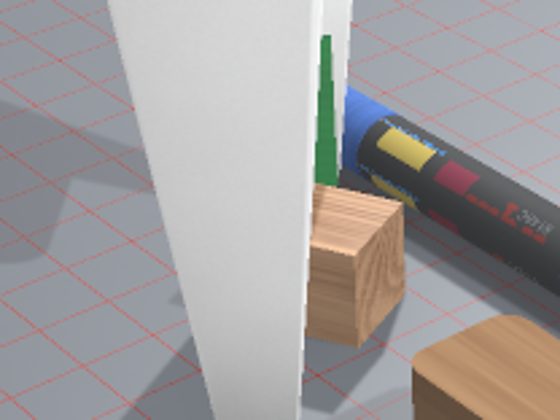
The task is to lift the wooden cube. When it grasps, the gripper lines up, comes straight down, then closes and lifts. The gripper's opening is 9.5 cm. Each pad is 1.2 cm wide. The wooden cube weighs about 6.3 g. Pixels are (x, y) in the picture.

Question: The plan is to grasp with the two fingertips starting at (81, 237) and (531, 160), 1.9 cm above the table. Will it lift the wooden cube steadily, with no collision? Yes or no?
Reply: No
